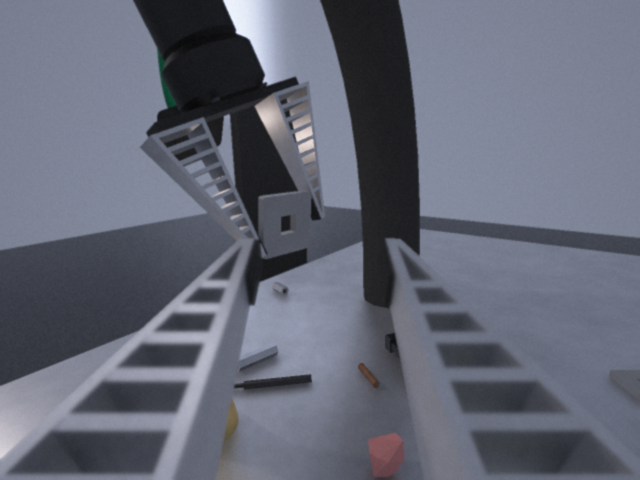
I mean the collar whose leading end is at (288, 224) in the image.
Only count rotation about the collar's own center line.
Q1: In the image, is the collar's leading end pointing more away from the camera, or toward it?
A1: Toward
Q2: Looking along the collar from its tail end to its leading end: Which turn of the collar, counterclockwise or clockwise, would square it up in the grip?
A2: Clockwise
